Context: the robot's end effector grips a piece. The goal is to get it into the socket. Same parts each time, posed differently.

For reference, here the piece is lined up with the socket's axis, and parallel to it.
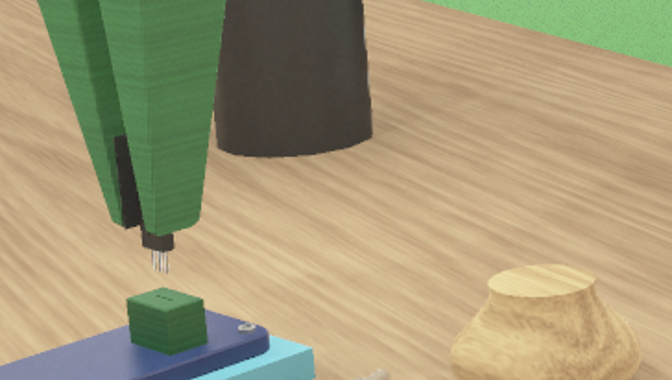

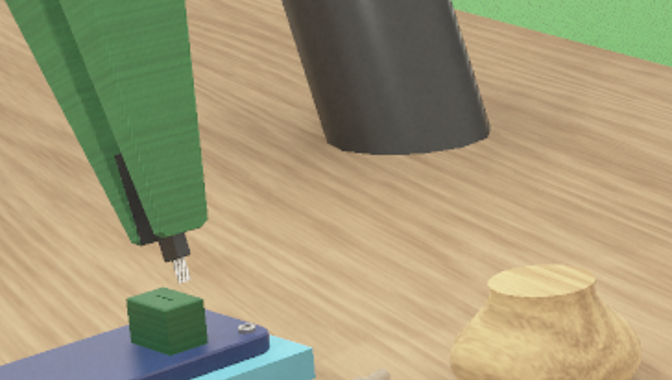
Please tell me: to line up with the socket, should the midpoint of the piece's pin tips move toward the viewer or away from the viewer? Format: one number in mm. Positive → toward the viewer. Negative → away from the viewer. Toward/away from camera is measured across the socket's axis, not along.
-3
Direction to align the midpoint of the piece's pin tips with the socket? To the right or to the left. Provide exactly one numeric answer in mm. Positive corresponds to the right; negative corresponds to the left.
-6
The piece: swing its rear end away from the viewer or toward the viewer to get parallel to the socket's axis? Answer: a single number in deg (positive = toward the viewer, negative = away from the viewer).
17.2
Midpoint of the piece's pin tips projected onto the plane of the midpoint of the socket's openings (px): [186, 299]

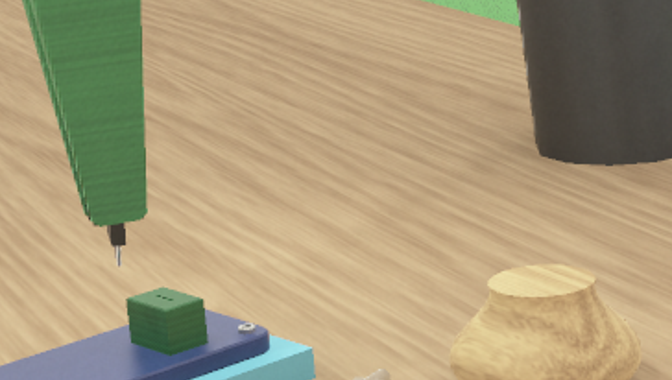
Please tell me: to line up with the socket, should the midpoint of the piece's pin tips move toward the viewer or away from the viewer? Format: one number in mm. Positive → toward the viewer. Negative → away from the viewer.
3
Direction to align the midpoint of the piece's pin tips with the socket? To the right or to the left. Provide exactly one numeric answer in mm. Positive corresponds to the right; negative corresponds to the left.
10
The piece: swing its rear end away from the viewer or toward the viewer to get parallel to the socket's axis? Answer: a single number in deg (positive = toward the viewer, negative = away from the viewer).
-8.7
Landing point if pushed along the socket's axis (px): [122, 299]

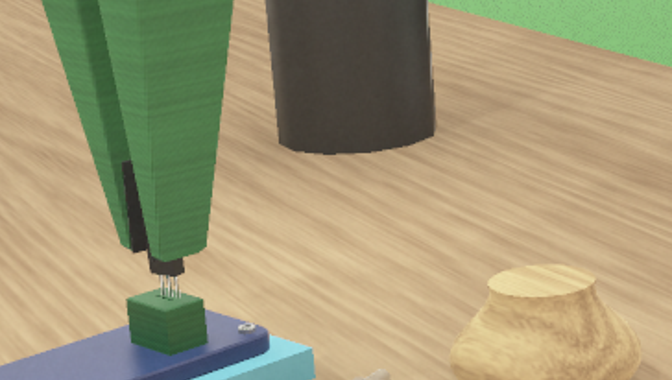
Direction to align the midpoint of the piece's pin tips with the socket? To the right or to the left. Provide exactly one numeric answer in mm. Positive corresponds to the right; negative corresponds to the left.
-2
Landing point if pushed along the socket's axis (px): [171, 297]

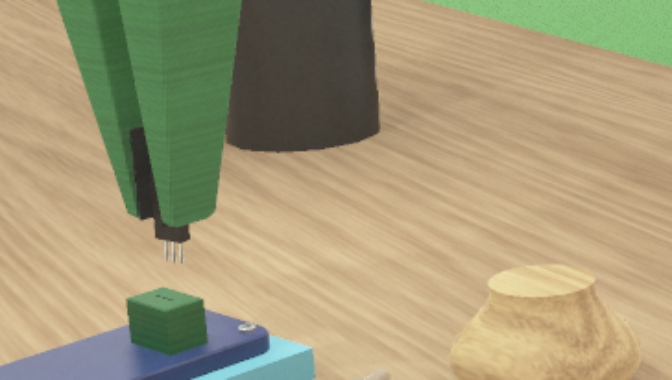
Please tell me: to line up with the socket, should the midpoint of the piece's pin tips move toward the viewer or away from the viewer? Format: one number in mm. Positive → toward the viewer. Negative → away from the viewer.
8
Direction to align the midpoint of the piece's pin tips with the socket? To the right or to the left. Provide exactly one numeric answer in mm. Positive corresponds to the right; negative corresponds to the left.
-4
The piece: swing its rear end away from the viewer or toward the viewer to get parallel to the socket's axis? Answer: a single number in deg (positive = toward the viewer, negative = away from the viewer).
-1.8
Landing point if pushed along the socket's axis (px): [177, 287]

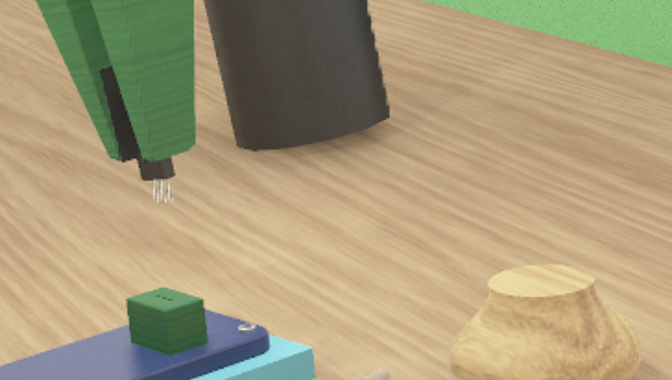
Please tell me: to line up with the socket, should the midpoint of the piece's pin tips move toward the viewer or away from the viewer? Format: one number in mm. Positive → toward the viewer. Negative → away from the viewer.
2
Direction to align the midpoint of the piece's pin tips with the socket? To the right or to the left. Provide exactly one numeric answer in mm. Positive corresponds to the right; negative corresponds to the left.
-3
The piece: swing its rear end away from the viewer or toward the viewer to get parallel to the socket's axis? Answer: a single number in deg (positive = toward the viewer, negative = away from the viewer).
4.1
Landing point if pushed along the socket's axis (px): [174, 294]

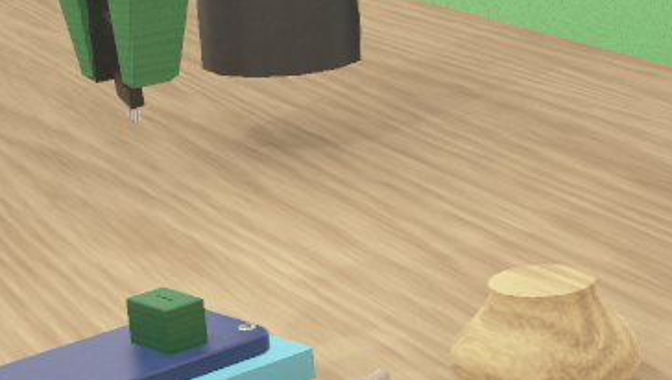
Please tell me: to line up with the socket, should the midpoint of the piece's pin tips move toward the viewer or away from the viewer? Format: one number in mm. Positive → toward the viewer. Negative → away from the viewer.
-2
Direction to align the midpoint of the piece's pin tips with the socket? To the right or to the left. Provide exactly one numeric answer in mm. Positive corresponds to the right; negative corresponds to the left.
2
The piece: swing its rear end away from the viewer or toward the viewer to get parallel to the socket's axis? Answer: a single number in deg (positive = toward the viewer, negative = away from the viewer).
-17.0
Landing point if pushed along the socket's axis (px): [156, 301]

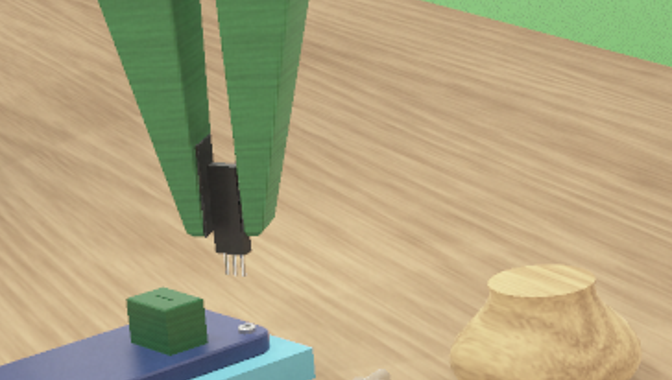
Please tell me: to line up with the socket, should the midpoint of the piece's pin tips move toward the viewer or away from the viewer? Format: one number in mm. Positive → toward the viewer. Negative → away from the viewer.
3
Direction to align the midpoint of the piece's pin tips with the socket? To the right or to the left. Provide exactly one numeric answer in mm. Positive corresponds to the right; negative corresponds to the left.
-18
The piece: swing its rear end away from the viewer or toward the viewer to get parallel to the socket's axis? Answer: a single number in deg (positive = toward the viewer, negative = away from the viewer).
0.0
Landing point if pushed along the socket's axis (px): [237, 287]
